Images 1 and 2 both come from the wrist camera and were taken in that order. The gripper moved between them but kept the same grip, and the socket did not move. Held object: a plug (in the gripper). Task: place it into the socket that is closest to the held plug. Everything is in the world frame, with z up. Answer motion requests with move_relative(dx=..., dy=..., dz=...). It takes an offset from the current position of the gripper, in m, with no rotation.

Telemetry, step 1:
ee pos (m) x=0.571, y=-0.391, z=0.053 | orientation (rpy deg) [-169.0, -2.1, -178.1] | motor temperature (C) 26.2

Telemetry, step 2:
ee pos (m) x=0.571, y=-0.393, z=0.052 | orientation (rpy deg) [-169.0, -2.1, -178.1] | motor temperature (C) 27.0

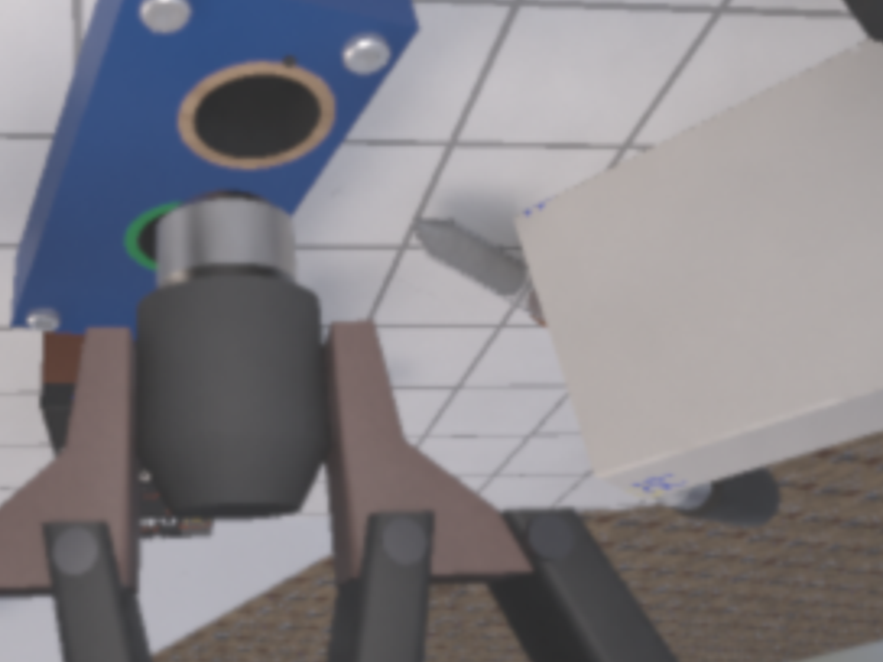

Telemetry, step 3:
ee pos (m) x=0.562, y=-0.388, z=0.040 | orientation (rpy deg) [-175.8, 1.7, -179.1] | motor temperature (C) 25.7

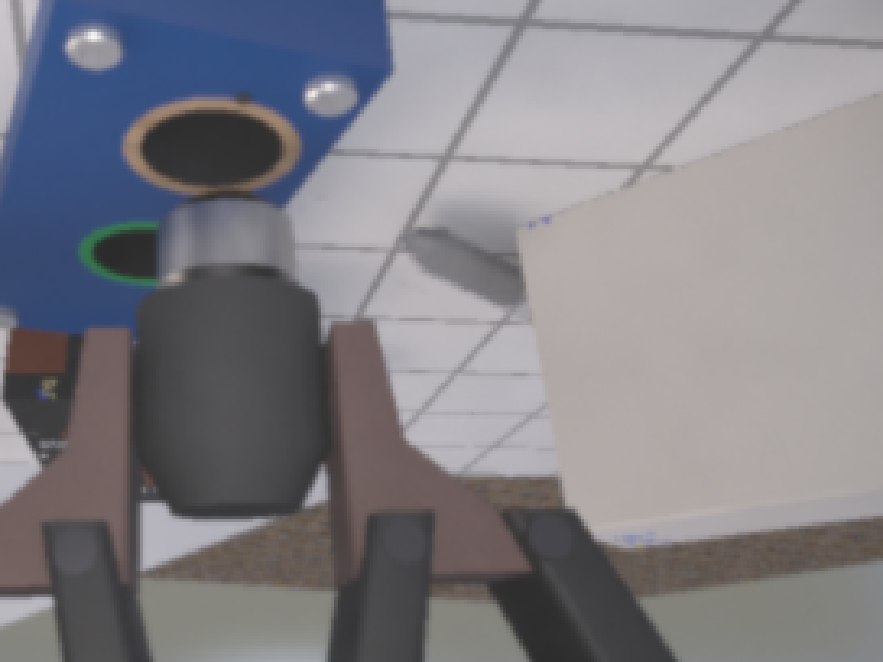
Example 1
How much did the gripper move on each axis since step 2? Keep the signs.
x=-0.009, y=0.005, z=-0.012
